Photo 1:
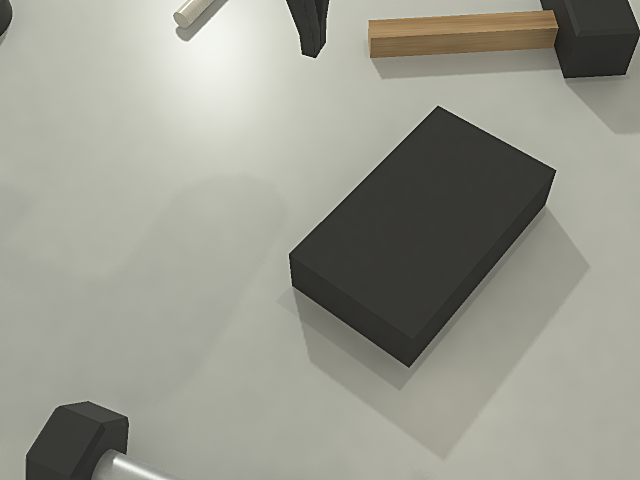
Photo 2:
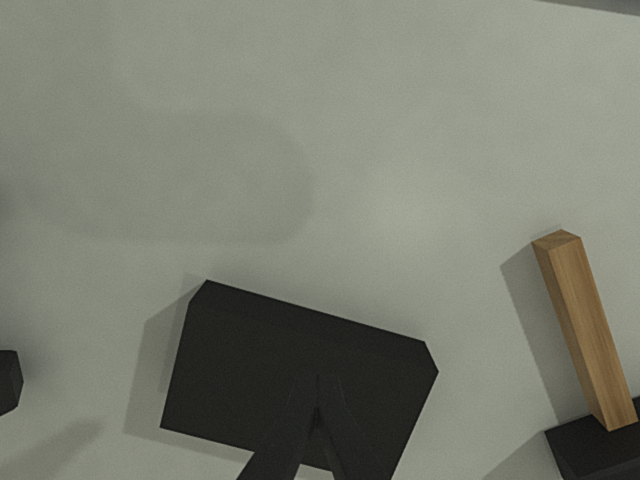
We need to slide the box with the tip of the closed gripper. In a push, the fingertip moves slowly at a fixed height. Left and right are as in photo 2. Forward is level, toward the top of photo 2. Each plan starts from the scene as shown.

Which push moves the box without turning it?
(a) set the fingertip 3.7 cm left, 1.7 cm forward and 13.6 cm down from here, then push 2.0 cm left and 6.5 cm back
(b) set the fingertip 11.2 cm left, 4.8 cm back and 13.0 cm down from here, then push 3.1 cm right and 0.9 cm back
(b)
